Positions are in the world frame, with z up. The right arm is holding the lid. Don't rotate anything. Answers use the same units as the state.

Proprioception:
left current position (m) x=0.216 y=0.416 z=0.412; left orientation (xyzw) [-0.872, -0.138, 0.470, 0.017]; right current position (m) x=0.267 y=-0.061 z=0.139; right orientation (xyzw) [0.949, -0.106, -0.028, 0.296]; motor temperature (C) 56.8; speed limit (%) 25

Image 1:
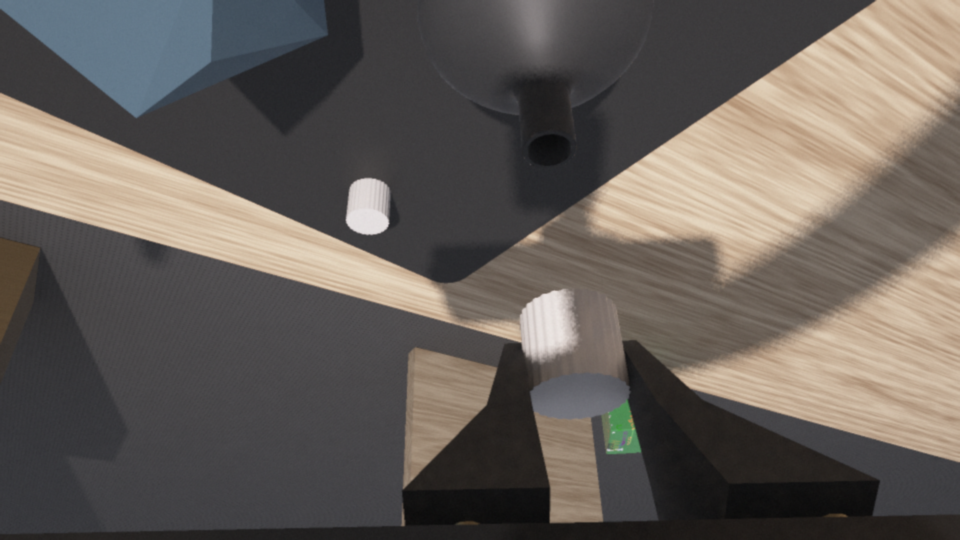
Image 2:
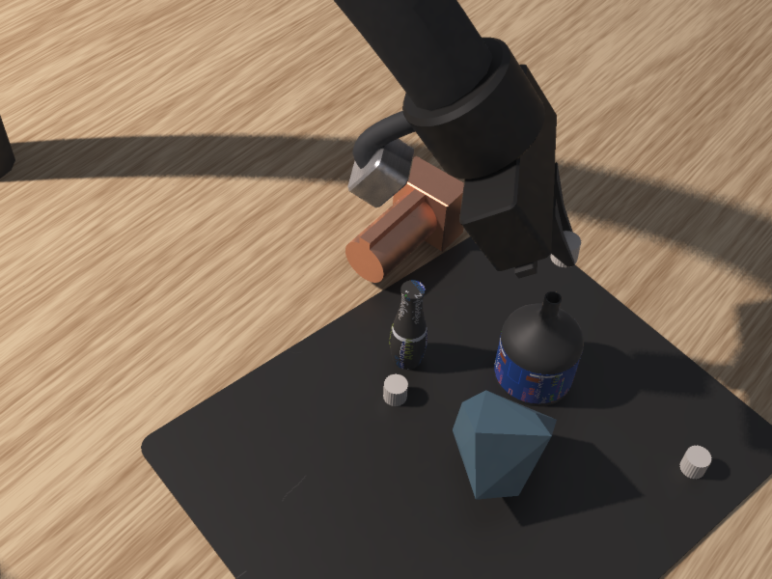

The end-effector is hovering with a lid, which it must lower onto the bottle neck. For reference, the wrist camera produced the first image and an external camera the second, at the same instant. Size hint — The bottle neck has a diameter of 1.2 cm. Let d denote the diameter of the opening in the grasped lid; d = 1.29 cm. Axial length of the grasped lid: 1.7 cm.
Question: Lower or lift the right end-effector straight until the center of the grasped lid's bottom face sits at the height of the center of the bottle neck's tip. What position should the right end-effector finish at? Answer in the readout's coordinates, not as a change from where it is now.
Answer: x=0.267 y=-0.061 z=0.097
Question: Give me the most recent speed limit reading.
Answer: 25%
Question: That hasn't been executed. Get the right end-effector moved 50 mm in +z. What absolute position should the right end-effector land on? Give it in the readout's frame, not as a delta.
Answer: x=0.267 y=-0.061 z=0.189
